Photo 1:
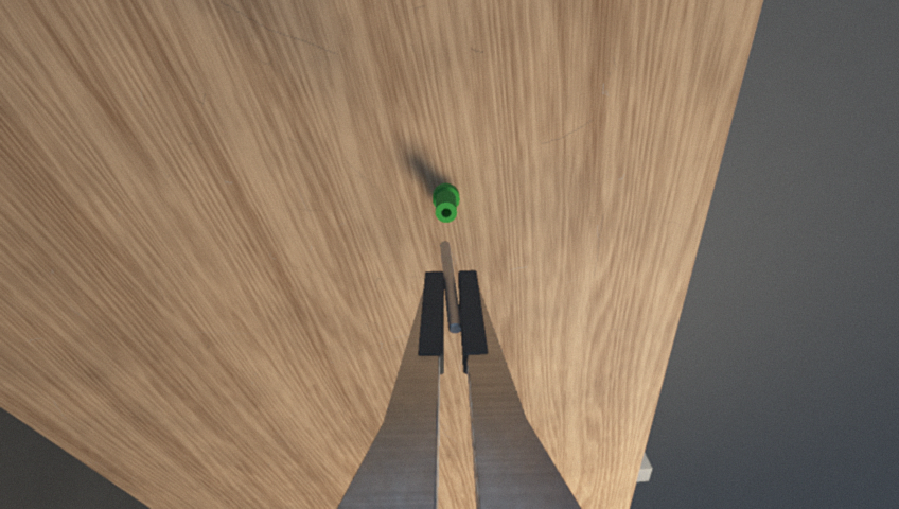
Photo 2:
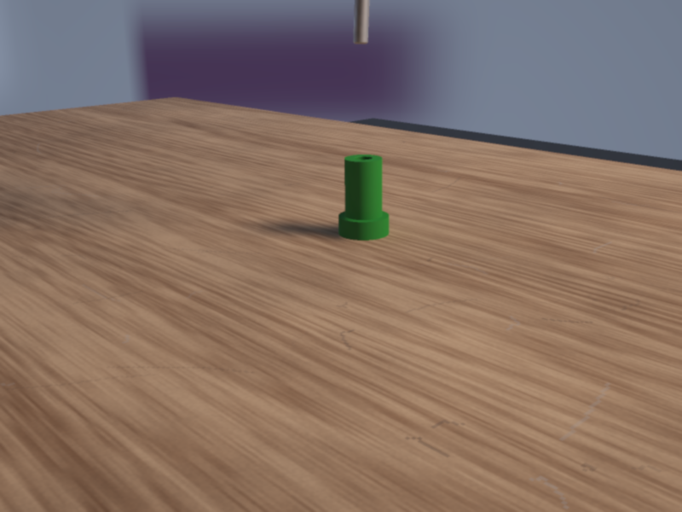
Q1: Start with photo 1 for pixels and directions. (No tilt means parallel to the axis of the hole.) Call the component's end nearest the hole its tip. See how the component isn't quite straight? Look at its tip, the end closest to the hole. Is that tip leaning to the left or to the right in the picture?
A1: Left
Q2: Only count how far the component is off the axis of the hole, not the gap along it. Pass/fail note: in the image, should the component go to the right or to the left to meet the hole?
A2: To the right
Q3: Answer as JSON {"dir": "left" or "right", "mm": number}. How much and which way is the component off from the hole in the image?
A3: {"dir": "left", "mm": 1}
